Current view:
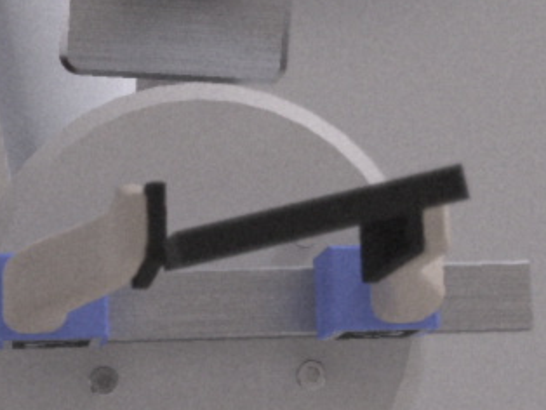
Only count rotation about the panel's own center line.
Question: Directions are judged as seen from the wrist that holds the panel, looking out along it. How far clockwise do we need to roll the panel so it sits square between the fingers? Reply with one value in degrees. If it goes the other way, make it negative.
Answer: -12
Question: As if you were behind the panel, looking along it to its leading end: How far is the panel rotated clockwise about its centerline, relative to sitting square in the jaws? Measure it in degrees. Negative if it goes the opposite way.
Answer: +12
